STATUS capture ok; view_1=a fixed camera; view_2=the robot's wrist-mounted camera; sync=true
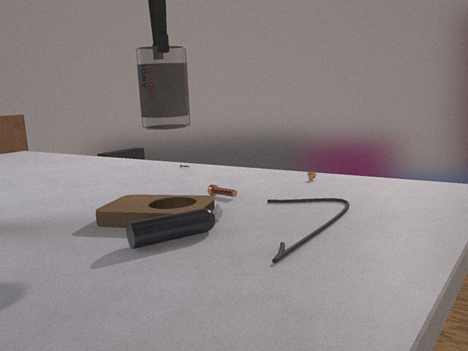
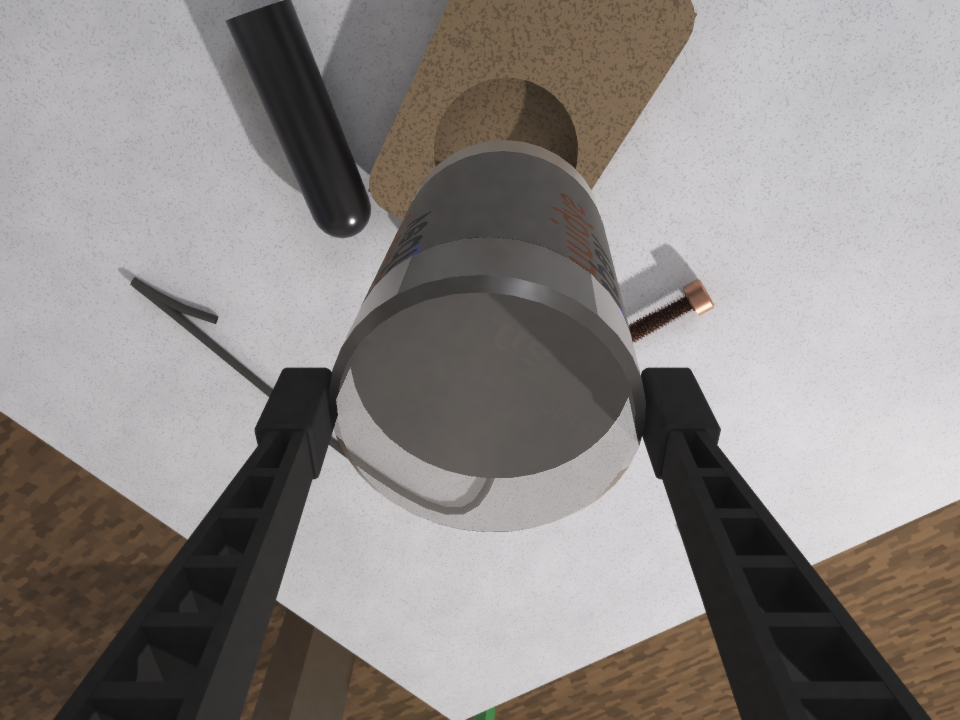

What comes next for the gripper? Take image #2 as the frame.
Tilt the grasped can's back end 3° right, pivoting on its leading end. Then push it straight in.
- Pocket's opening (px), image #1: (172, 202)
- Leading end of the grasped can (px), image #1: (166, 126)
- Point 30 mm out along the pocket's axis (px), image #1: (170, 177)
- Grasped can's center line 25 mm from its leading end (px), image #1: (165, 104)
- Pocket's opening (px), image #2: (505, 155)
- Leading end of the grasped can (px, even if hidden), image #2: (504, 237)
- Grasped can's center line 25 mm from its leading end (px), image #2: (500, 274)
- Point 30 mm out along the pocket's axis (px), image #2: (506, 177)
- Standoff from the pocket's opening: 90 mm
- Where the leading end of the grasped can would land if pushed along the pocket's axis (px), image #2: (503, 154)
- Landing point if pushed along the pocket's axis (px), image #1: (172, 202)
